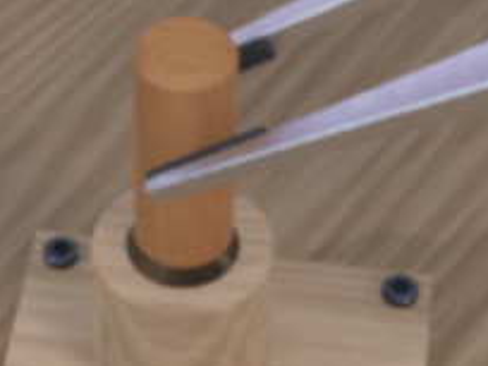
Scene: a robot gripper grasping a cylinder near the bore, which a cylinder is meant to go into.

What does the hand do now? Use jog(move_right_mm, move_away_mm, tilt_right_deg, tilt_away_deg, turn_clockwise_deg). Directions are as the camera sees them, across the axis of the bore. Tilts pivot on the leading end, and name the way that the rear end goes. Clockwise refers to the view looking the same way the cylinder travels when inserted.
jog(-0.1, 0.0, 0, 0, 0)

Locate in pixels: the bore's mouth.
[182, 244]

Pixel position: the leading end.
[183, 236]

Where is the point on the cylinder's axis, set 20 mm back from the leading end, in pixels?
[184, 152]

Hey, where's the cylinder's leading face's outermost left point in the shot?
[144, 235]

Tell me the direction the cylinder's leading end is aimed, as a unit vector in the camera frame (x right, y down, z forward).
[0.01, 0.76, 0.65]

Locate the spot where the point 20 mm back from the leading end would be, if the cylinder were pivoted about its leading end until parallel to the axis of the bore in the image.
[183, 153]

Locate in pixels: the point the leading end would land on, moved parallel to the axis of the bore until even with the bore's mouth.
[183, 244]
